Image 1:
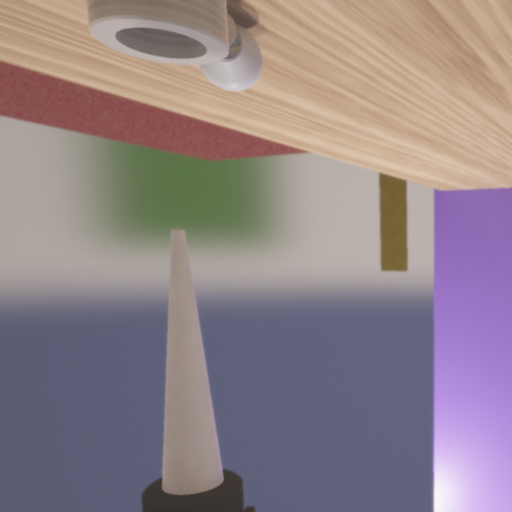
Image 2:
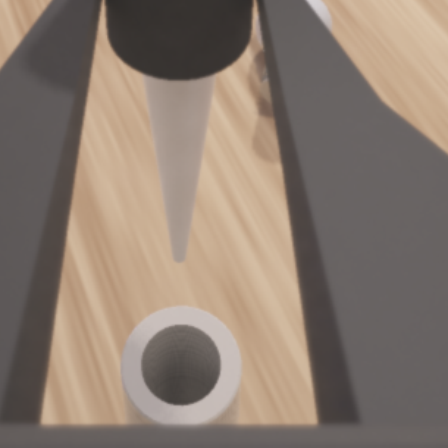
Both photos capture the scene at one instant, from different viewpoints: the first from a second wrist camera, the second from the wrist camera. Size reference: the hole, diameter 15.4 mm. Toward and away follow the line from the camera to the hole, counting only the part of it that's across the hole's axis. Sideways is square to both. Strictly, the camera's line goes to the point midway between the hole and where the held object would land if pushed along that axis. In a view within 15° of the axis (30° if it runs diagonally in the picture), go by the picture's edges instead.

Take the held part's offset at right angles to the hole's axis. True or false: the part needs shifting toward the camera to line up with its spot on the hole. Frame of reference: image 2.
True
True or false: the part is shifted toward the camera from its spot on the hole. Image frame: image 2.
False
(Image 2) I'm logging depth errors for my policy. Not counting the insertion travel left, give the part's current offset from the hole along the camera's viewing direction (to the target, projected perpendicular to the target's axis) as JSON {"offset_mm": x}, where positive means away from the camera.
{"offset_mm": 1}
